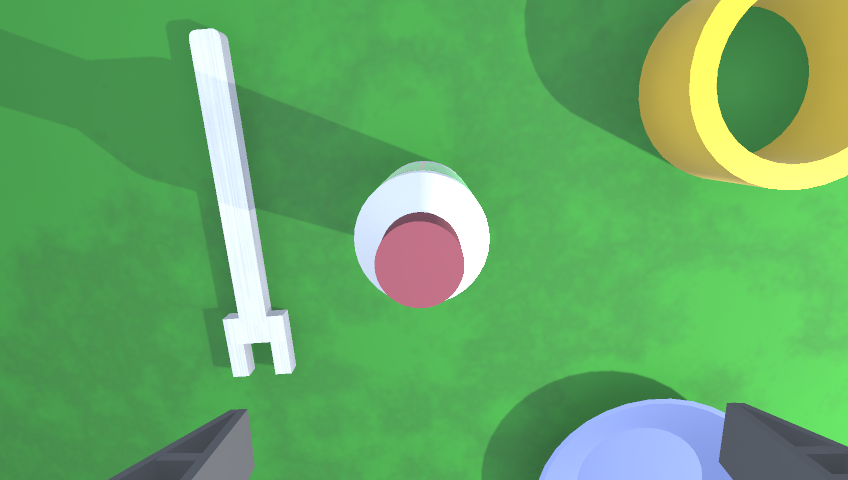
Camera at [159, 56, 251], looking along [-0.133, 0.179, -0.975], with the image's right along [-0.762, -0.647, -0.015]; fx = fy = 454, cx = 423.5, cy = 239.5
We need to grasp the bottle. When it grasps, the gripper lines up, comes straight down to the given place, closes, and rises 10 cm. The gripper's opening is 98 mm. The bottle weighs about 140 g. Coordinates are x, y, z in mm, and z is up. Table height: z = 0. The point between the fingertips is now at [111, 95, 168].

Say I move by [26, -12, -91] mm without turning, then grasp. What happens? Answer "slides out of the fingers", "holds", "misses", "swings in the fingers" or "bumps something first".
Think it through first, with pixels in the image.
Open fingertips: [305, 229] and [555, 224]
Their height above the table: 77 mm
Way in: clear.
The fingers overlap it by 39 mm from their tips.
Width at the pads: 52 mm
Once gripped, the pads press on it head-on.
Weight: about 140 g
Center of mass: [423, 224], 4 mm horizontally from the middle of where it's gripped
The pads can hold that.
Answer: holds
